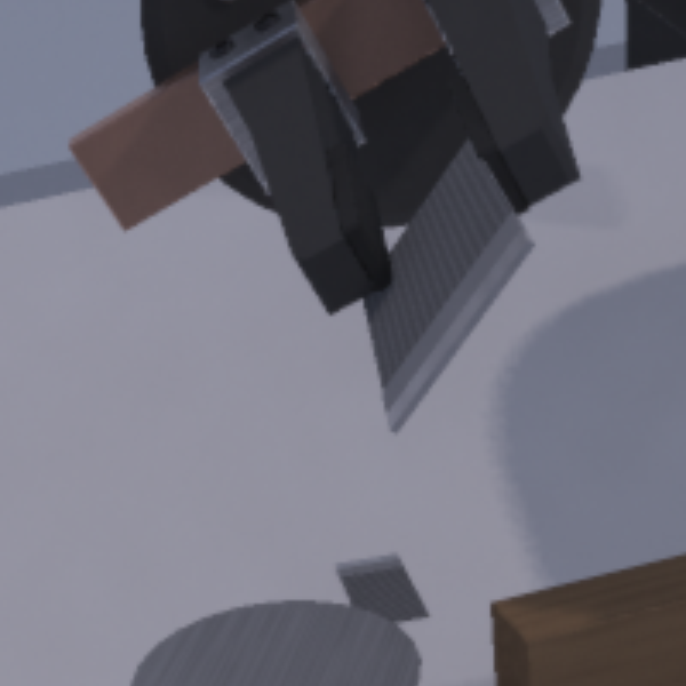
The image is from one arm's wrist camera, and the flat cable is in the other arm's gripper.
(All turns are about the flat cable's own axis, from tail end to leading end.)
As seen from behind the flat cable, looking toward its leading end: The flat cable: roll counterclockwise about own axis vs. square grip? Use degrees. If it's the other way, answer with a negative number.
-27

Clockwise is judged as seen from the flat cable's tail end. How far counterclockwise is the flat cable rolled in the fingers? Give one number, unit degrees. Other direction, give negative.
-27

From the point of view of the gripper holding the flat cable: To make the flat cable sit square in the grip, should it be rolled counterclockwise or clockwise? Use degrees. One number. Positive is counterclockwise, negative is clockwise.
27

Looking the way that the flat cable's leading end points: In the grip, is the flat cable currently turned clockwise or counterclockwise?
clockwise
